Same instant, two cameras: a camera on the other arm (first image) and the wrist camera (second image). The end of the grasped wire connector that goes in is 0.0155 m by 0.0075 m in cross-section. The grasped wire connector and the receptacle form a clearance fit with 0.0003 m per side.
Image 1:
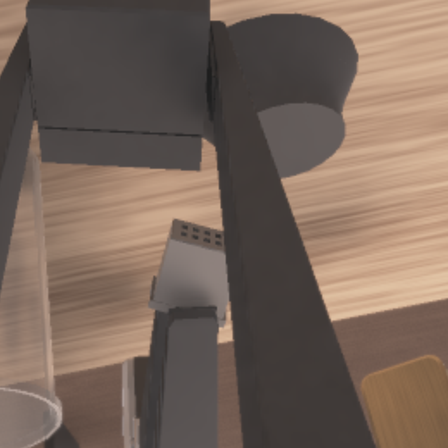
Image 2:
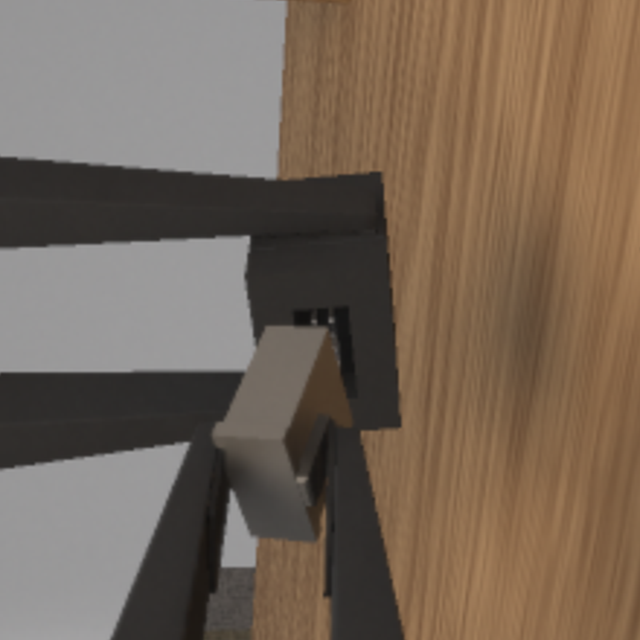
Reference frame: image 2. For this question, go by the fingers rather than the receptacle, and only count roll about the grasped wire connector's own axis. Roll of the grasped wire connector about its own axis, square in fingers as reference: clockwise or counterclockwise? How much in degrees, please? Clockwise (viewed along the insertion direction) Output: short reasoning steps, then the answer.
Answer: Across its leading end, its midline runs from [282, 371] to [341, 374]
Square in the fingers, that would run from [281, 366] to [342, 379]
So it's rolled about 14° counterclockwise
Answer: Counterclockwise, 14°
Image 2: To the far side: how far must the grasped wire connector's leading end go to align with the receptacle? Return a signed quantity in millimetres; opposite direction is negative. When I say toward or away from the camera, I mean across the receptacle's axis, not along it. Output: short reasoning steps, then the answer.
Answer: Image 2: leading end at [311, 373], receptacle at [325, 355]
Image 1: leading end at [207, 236], receptacle at [126, 126]
Let g be the gap along the axis, d the offset away from image 2's camera, and s the offset to the right in image 2
s ≈ -1.8 mm
In image 2 it looks 2.2 mm out along the axis: 0.53 g + 0.85 d + 0.01 s = 2.2
In image 1 it looks 23.5 mm out along the axis: 0.73 g + 0.02 d - 0.69 s = 23.5
Solving: g = 30.9 mm, d = -16.7 mm
Answer: +16.7
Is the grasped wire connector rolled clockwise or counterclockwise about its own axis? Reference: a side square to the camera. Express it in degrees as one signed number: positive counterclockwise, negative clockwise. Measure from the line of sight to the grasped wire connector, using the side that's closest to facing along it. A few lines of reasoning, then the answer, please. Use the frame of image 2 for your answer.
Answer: Across its leading end, its midline runs from [282, 371] to [341, 374]
Square to the camera, that would run from [282, 361] to [341, 384]
So it's rolled about 27° counterclockwise
Answer: +27
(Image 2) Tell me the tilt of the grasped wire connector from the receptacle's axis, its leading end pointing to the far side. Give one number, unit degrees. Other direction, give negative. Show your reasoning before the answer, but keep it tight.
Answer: Leading end at [311, 373]
10 mm back along its center line: [287, 435]
If it were straight, that would be at [309, 422]
The difference has a component of 17.2 px to the far side
At about 7.28 px/mm, that's 17.2 / 7.28 = 2.4 mm
Its rear end leans asin(2.4 / 10) = 14° that way, so its leading end points to the near side
Answer: -14
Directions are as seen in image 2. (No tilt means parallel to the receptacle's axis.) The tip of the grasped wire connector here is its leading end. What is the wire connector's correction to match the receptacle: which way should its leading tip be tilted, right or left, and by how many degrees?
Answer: Left, 14 degrees
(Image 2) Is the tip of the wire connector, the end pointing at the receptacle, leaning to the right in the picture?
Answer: Yes
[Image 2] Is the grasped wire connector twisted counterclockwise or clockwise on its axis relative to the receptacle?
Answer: Counterclockwise
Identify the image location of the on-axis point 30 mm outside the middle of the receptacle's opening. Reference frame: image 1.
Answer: [127, 230]
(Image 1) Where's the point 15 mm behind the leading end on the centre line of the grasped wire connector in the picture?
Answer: [190, 293]
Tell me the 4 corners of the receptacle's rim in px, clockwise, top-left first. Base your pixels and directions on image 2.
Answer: [292, 310], [348, 305], [358, 397], [304, 401]
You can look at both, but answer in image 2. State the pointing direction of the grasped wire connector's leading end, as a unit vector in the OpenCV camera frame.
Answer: [0.27, -0.69, 0.68]
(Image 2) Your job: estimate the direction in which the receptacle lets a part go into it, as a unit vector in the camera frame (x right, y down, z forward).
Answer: [0.02, -0.52, 0.85]
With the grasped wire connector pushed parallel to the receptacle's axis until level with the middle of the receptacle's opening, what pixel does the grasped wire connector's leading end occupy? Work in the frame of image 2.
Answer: [317, 253]
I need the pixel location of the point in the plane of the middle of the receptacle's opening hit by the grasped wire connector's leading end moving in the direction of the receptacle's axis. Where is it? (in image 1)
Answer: [215, 128]
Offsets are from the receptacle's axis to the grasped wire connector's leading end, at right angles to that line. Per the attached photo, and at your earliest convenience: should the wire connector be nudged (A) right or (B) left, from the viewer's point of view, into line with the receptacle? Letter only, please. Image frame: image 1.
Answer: B
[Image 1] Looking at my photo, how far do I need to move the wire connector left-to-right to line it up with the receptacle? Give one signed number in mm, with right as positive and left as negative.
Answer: -17.0 mm
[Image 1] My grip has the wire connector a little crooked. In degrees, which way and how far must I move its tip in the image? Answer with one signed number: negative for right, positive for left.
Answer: 12°
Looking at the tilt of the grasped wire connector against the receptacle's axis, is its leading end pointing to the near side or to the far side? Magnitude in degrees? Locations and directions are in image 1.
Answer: Far side, 16°
